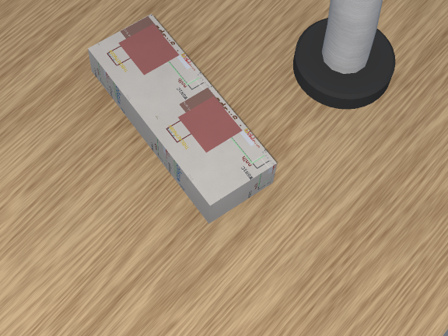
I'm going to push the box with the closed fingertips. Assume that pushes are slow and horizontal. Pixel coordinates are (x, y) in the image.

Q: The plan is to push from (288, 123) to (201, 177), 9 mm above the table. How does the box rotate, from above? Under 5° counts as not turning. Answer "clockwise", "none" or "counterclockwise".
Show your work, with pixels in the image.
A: In the image, it goes mostly left.
The center of mass is at (179, 114). Projected to the push's height, it's at (179, 119).
The push's line passes below the center of mass.
Pushing left, below the center of mass, turns it clockwise.
Answer: clockwise
